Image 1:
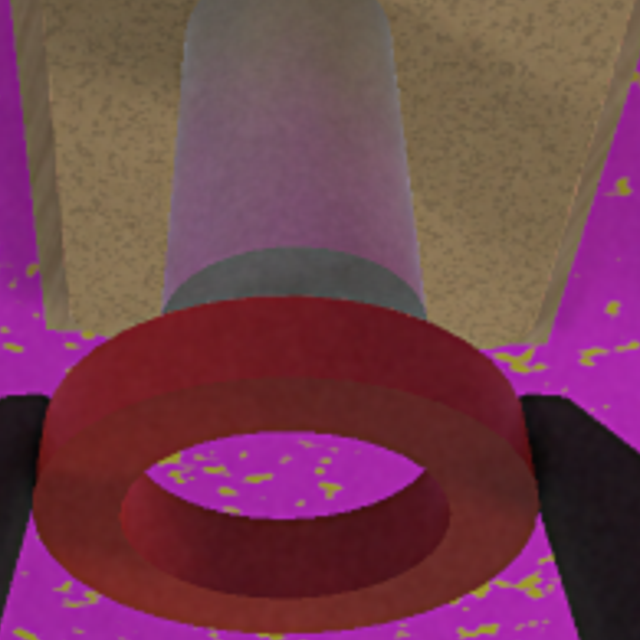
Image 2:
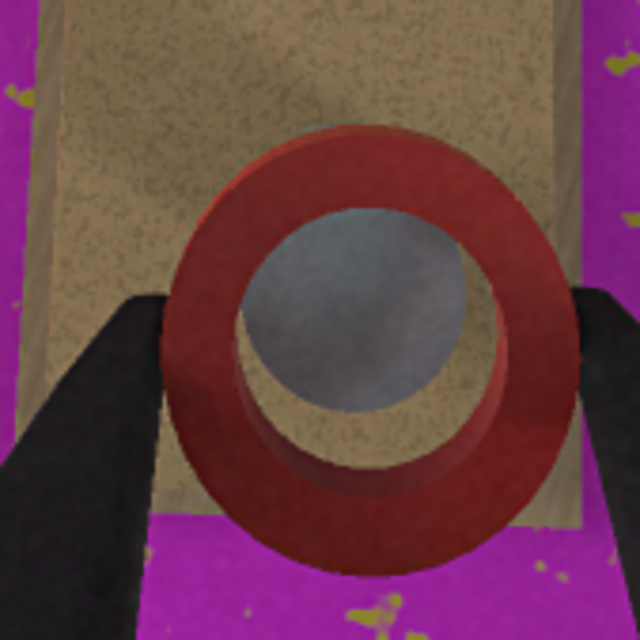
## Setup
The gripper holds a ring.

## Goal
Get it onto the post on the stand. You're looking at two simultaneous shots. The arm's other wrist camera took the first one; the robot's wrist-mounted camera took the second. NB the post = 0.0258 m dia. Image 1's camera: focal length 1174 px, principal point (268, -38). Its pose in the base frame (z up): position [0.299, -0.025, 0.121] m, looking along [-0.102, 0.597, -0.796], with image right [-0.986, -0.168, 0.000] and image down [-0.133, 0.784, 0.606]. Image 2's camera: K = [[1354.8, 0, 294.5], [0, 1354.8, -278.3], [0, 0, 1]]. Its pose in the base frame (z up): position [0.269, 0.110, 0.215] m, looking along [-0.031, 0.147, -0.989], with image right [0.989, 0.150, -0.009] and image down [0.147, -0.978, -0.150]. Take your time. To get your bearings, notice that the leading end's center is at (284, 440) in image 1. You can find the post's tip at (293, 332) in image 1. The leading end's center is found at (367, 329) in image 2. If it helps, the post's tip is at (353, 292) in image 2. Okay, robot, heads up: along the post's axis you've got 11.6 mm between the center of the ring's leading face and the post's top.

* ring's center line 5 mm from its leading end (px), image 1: (285, 495)
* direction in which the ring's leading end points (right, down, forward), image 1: [0.00, -0.61, 0.80]
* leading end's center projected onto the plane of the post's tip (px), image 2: (362, 299)
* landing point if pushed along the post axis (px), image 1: (283, 327)
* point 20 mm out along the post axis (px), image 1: (297, 539)
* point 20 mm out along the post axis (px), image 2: (360, 345)
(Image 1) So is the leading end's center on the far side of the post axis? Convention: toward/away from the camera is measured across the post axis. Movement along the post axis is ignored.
no
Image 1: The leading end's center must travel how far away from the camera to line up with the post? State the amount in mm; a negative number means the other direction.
1
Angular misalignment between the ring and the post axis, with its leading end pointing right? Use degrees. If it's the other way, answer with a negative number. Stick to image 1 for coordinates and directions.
0
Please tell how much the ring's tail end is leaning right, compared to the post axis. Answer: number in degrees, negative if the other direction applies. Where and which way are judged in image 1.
0
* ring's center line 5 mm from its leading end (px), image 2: (369, 343)
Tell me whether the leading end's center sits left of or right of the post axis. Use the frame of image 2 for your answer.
right
